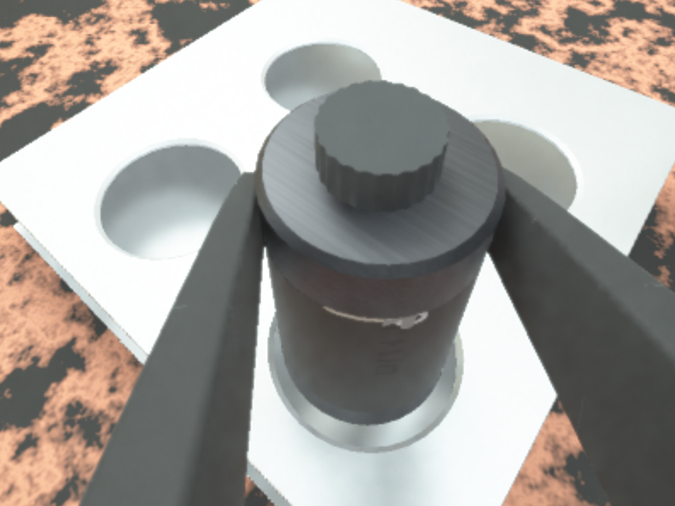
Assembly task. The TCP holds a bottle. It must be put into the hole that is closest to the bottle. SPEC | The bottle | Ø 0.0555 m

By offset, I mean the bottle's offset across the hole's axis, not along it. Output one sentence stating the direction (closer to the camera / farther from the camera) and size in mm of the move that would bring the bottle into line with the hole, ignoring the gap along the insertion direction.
Move it 1 mm farther from the camera.
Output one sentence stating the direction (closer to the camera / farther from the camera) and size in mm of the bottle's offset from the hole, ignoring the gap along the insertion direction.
The bottle is 1 mm closer to the camera.
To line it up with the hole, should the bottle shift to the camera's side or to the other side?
the other side
